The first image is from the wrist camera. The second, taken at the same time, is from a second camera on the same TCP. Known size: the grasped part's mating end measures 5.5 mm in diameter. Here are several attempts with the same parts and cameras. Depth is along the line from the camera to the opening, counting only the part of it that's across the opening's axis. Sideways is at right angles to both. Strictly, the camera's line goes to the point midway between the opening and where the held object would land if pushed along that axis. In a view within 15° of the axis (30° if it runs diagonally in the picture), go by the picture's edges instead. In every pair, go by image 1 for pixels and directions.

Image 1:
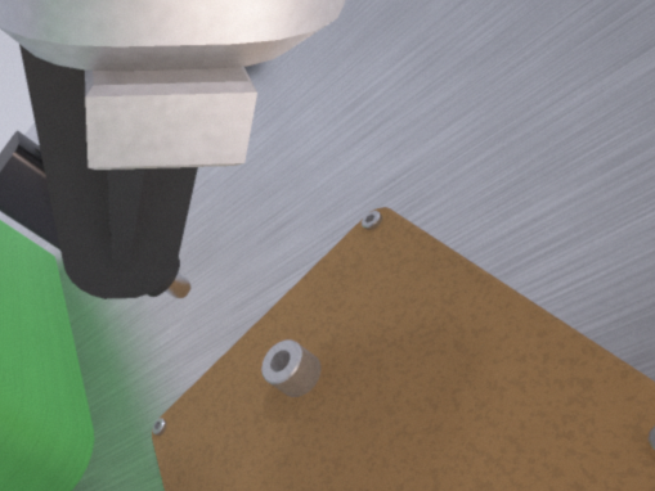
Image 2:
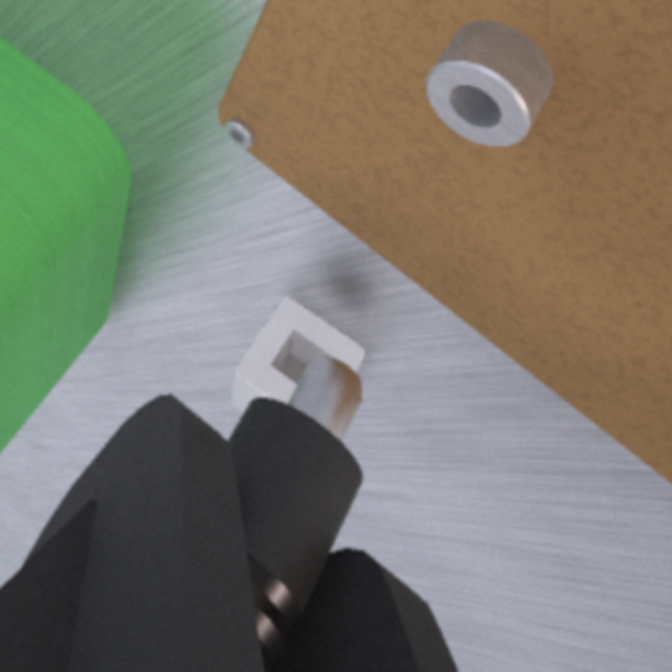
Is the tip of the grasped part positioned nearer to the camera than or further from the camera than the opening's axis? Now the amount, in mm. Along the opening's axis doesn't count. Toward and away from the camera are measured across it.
2.1 mm nearer
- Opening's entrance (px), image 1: (280, 360)
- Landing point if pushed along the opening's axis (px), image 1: (285, 362)

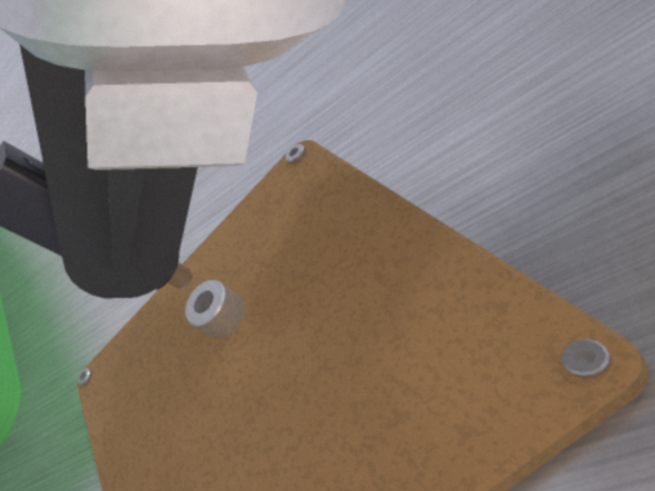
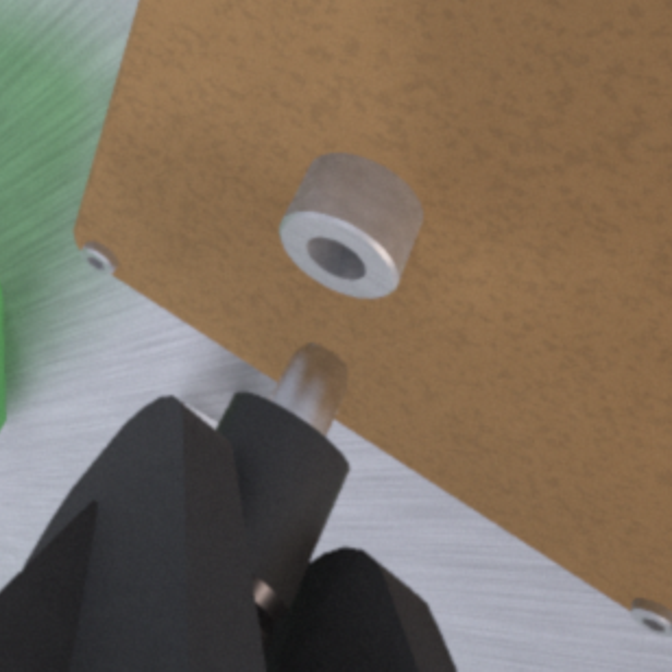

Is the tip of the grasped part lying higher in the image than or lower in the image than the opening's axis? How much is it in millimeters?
2.1 mm higher

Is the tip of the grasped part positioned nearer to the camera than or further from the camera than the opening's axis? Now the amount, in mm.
3.1 mm nearer
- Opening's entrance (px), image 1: (203, 301)
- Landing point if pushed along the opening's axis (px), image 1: (215, 299)

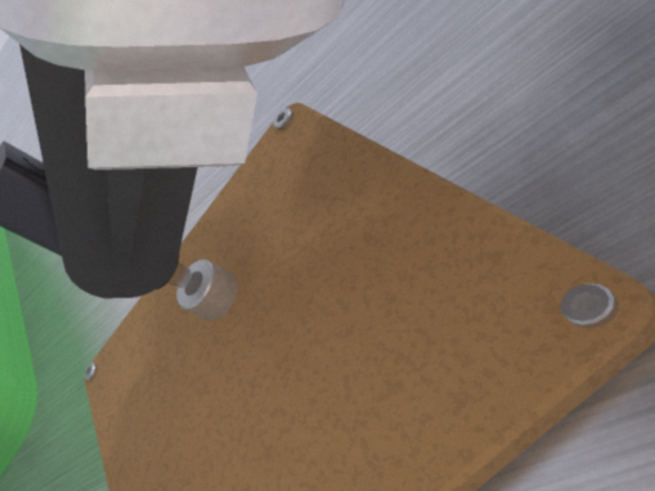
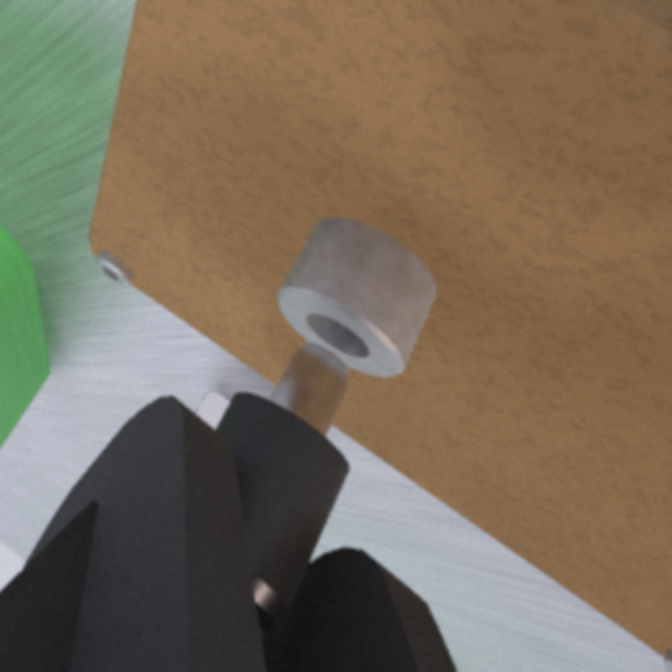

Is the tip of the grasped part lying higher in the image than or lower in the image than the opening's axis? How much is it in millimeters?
0.0 mm

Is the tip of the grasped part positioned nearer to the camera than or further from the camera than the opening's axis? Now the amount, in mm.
0.0 mm
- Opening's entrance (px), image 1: (193, 283)
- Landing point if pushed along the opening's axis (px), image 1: (193, 283)

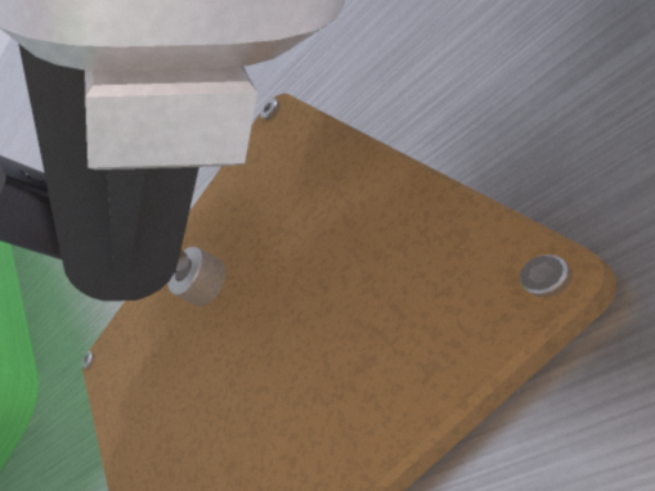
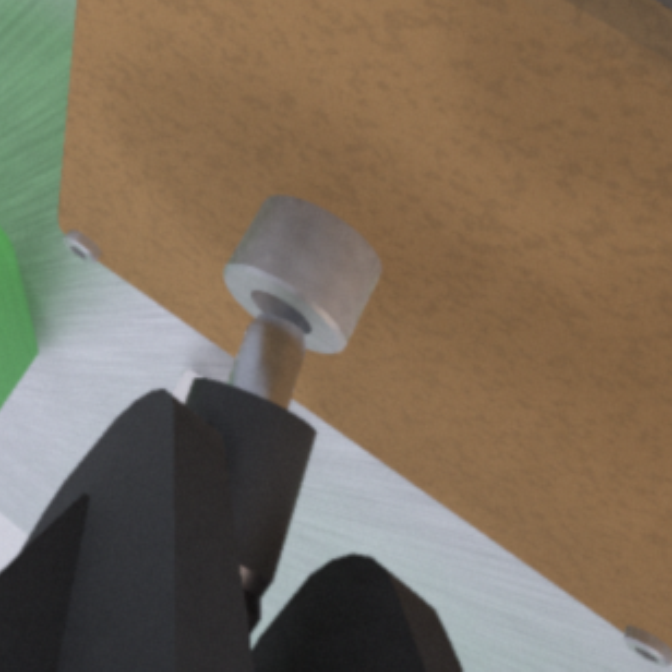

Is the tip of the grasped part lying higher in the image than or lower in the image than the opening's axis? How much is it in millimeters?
1.5 mm higher

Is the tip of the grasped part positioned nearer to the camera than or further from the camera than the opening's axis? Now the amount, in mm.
0.9 mm nearer
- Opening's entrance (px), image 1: (183, 269)
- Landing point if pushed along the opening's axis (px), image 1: (187, 265)

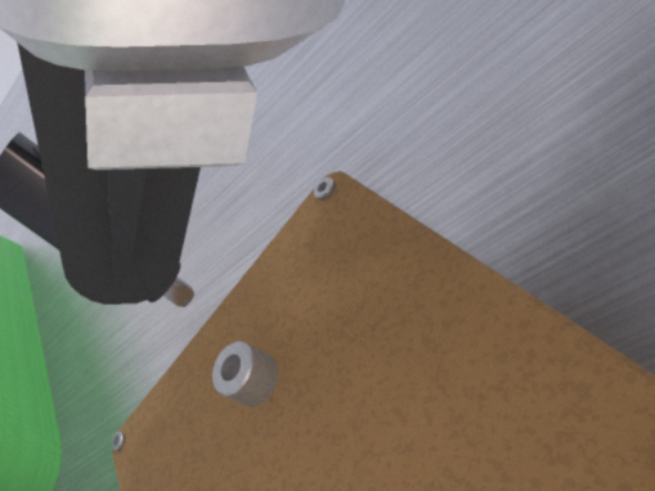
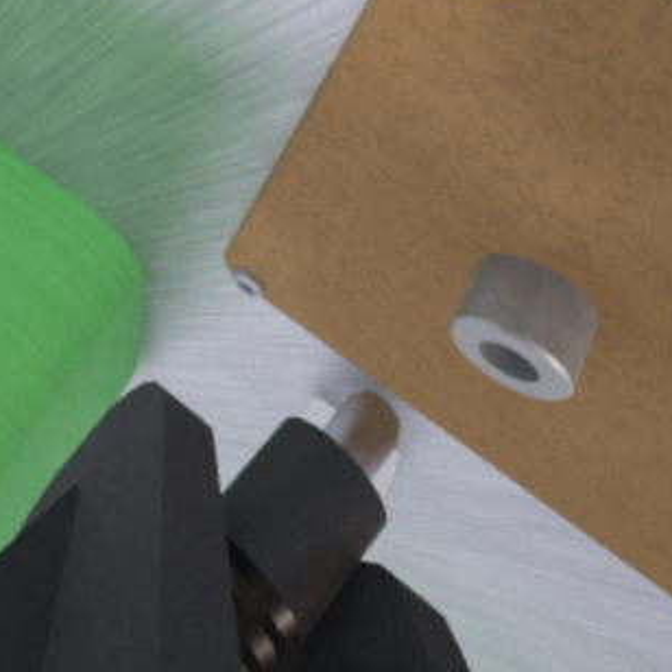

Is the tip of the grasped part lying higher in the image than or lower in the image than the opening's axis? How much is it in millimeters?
9.5 mm higher

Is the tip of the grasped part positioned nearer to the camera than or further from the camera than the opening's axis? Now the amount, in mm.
6.9 mm further
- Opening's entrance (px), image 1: (230, 367)
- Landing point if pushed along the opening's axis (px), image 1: (231, 321)
